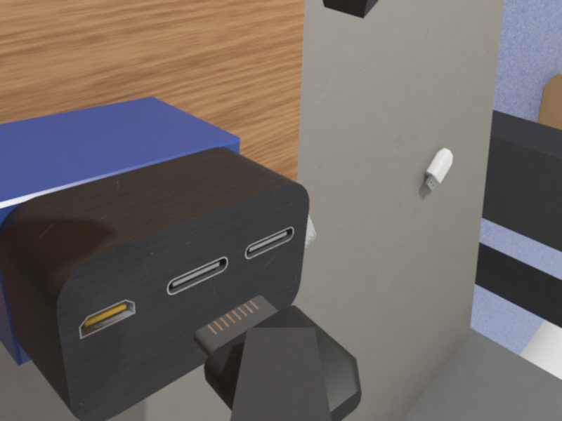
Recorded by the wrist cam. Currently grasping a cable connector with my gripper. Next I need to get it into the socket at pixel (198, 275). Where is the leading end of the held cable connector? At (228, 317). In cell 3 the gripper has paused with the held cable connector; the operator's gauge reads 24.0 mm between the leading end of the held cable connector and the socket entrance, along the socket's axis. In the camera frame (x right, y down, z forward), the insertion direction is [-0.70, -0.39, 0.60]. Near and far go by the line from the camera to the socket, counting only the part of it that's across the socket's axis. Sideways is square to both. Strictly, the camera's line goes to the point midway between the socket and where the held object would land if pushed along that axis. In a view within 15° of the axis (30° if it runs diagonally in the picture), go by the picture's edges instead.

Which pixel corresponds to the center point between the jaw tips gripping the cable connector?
(280, 357)

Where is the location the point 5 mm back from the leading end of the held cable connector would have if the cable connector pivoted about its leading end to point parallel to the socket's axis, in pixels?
(242, 328)

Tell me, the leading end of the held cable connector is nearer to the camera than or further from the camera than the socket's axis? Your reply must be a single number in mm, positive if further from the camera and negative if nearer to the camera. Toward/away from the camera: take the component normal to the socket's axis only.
-9

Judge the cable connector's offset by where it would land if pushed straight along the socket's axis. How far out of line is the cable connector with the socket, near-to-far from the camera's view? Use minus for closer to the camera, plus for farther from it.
-9 mm

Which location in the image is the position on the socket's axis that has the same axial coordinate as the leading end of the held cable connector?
(254, 317)

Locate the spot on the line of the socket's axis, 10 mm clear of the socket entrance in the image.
(220, 291)

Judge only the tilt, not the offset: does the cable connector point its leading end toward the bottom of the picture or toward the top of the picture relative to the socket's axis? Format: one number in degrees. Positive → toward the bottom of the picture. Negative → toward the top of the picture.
-6

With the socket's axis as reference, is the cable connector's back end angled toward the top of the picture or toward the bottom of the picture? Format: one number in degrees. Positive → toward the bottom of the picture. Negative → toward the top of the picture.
6

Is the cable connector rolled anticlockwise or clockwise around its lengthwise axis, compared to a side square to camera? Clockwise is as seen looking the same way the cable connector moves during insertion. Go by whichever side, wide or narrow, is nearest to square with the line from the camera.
Clockwise

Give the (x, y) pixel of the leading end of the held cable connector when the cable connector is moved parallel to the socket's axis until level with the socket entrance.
(171, 272)

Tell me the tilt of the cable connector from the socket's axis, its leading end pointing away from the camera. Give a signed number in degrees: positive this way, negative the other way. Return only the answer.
1

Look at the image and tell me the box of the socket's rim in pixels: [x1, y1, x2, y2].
[168, 256, 226, 295]

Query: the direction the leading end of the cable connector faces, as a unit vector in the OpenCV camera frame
[-0.63, -0.46, 0.62]

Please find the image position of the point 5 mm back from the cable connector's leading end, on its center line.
(240, 329)

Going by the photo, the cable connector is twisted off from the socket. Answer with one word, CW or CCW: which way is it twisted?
CCW

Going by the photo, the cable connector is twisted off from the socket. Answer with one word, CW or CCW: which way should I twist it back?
CW

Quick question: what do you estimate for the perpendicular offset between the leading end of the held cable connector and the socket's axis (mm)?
10 mm
